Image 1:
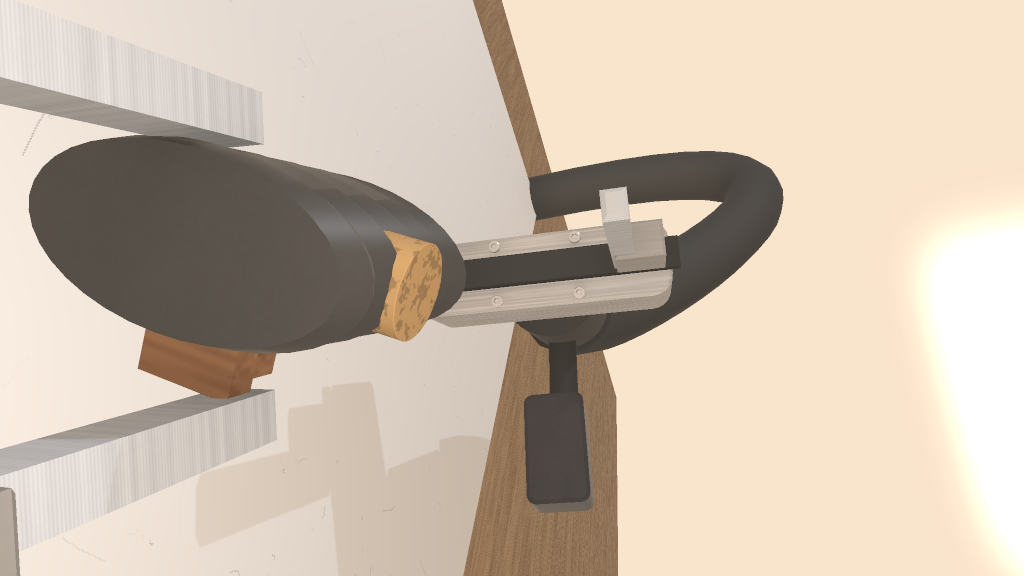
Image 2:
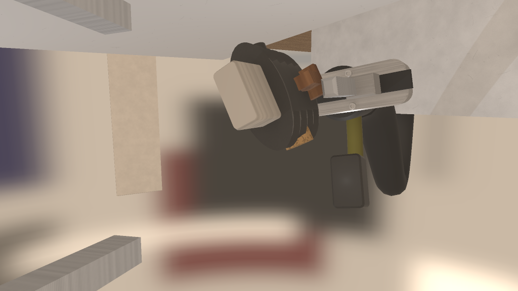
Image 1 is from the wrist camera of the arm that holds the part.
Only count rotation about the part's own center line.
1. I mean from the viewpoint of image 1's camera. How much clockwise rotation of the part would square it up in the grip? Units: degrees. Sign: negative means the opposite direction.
-17
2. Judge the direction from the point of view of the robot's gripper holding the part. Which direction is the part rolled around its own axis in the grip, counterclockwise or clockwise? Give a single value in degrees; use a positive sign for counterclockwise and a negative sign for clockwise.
-17
